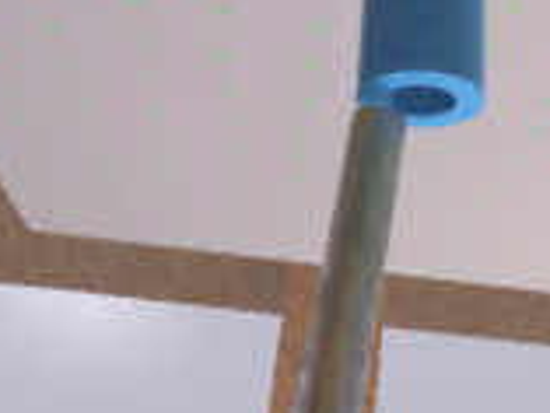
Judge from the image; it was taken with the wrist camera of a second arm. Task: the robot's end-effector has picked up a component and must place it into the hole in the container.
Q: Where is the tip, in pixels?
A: (380, 119)
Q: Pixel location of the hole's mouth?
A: (420, 101)
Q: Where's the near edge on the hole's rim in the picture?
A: (422, 84)
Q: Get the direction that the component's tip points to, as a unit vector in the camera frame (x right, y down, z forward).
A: [0.13, -0.80, 0.59]
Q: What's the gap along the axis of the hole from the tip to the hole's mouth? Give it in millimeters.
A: 2 mm
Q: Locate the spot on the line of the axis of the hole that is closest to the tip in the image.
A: (420, 121)
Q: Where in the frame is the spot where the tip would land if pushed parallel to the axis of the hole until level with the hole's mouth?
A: (381, 99)
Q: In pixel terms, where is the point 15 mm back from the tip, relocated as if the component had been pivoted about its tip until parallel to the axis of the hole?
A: (372, 262)
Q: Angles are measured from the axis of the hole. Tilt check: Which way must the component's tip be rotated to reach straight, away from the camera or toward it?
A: The tip must be rotated 7.0° toward the camera.
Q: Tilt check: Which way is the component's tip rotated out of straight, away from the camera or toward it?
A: The tip is rotated 7.0° away from the camera.
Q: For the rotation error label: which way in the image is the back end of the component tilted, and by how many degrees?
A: Left, 6.0°
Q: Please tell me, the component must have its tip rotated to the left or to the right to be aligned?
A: To the left.
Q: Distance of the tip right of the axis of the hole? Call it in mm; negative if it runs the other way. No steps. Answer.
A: -4
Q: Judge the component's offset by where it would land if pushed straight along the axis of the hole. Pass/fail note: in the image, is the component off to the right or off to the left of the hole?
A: Off to the left
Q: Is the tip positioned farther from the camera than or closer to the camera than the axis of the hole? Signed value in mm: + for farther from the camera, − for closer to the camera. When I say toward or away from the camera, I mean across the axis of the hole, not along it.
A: 0
